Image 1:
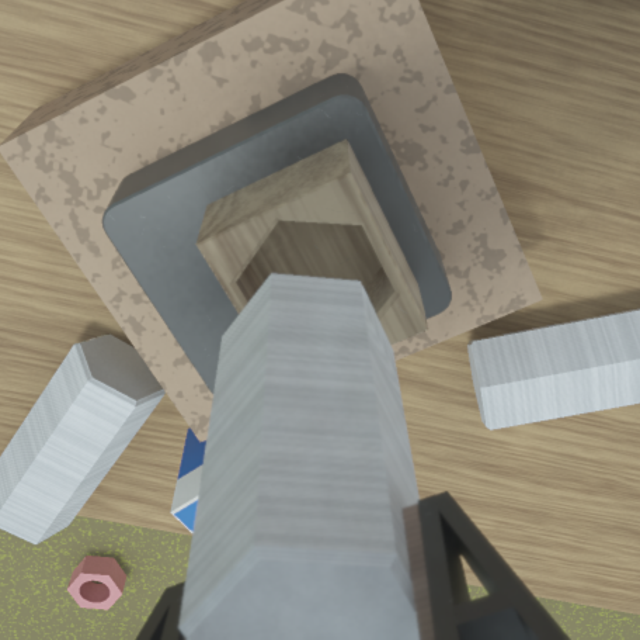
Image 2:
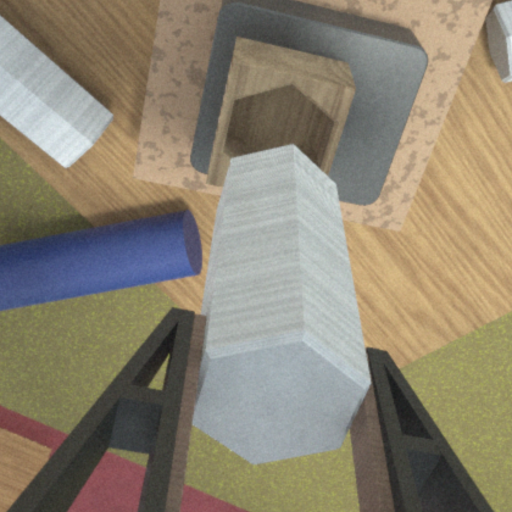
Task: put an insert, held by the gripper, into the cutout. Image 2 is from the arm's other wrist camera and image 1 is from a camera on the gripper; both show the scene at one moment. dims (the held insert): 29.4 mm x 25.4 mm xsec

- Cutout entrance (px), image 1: (315, 289)
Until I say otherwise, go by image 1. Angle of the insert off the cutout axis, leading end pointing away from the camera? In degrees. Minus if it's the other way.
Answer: -0.8
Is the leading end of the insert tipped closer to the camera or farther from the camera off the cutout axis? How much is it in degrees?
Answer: Closer, 0.8°
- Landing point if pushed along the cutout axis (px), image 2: (275, 148)
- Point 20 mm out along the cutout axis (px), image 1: (316, 340)
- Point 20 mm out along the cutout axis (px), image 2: (278, 175)
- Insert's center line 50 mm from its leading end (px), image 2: (276, 344)
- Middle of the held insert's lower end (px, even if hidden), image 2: (275, 195)
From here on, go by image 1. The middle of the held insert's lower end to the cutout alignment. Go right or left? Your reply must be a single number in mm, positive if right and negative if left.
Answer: +1.4
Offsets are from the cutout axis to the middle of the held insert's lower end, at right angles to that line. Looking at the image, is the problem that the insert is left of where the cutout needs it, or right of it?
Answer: It's left of it.
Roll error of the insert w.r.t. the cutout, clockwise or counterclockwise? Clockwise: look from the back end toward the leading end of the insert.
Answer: Clockwise
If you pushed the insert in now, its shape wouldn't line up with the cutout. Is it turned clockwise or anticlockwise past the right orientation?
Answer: It's turned clockwise past it.
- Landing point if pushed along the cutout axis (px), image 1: (308, 276)
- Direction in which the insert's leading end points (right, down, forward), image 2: [-0.03, -0.45, 0.89]
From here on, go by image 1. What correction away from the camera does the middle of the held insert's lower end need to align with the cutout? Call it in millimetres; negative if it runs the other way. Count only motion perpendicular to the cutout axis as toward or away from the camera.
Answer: +2.7
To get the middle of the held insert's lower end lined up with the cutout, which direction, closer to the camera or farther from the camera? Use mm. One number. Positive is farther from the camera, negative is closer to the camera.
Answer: +2.7
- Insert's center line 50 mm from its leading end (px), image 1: (312, 554)
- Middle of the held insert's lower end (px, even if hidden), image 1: (308, 340)
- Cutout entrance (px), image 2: (278, 138)
